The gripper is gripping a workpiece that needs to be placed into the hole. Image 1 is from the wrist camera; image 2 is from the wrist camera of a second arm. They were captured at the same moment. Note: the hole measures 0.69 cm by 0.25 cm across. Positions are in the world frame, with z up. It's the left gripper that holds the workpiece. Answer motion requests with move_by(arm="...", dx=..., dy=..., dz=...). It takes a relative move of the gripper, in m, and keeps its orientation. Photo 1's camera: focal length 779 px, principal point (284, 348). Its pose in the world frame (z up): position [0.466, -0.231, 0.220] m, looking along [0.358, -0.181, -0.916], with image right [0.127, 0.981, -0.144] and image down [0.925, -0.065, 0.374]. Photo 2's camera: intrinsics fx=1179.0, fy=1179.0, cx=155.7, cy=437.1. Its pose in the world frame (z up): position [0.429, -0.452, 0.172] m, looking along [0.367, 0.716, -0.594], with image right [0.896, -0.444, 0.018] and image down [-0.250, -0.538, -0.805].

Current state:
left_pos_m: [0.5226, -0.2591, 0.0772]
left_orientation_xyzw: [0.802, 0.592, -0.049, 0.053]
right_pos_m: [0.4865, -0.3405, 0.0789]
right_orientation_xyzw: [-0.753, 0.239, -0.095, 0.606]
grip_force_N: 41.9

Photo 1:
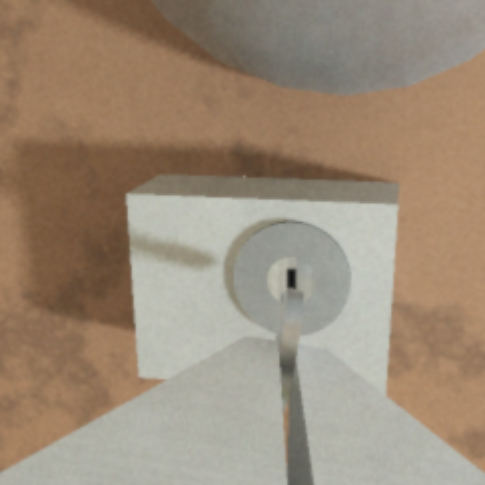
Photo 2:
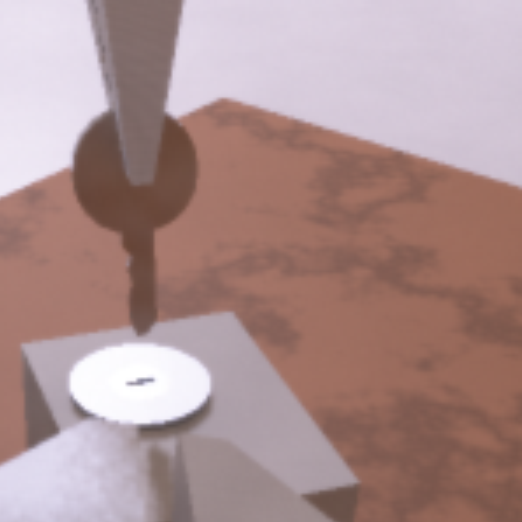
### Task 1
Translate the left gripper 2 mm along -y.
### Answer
move_by(arm="left", dx=0.0000, dy=-0.0020, dz=0.0000)
